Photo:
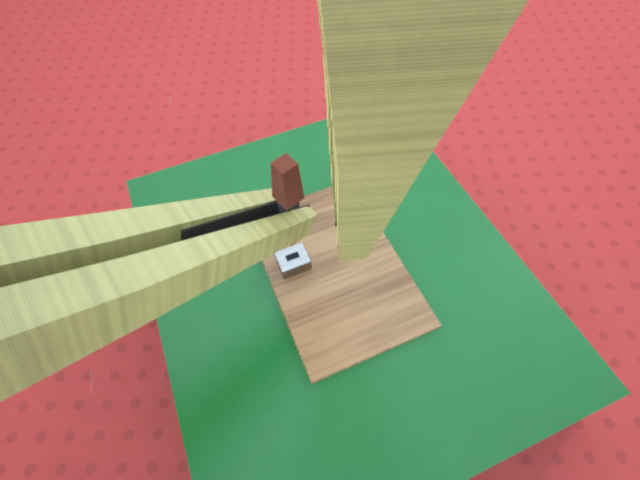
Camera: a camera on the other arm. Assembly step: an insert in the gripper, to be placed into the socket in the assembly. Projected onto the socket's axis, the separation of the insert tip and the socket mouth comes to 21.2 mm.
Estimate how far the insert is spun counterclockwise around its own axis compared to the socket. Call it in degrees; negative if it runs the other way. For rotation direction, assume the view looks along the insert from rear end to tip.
17

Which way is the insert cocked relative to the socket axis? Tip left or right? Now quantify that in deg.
left, 1°

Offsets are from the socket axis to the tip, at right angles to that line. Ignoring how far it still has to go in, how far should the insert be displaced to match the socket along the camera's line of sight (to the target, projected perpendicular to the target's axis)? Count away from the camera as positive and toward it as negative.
+6.5 mm

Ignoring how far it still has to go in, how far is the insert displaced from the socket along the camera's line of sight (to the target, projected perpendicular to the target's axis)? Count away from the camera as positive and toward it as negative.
-6.5 mm

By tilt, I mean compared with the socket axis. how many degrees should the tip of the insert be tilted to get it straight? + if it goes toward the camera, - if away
+3°

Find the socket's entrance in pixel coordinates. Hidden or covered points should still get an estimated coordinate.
(292, 256)

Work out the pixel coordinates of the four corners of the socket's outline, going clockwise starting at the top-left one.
(284, 255), (297, 251), (300, 256), (287, 261)

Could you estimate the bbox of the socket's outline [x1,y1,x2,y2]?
[284, 251, 300, 261]

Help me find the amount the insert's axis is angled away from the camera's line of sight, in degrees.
30°

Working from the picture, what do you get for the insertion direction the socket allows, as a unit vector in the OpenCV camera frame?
[0.03, 0.56, 0.83]

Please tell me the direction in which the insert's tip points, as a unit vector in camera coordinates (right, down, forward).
[0.01, 0.51, 0.86]

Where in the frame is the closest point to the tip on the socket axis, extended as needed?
(287, 228)

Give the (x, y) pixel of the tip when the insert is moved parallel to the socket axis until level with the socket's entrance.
(297, 268)
